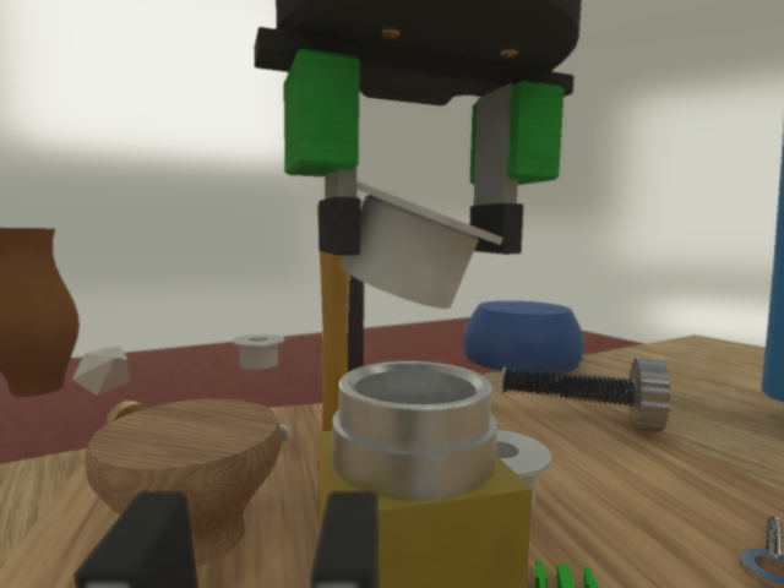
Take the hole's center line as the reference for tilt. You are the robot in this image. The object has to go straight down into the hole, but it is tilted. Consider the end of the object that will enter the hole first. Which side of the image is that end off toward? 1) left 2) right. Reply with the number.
1
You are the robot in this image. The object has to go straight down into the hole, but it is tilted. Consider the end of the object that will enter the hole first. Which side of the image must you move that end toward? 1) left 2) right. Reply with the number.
2
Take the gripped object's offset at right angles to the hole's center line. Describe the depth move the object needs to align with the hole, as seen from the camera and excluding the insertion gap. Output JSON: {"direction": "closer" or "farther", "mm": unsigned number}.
{"direction": "farther", "mm": 2.3}
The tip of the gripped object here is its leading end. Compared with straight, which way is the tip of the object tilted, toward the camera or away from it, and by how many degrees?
Away from the camera, 3°
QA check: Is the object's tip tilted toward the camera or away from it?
The tip is tilted 3° away from the camera.
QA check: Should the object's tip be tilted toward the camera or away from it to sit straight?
The tip should be tilted 3° toward the camera.
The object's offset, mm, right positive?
-6.4 mm
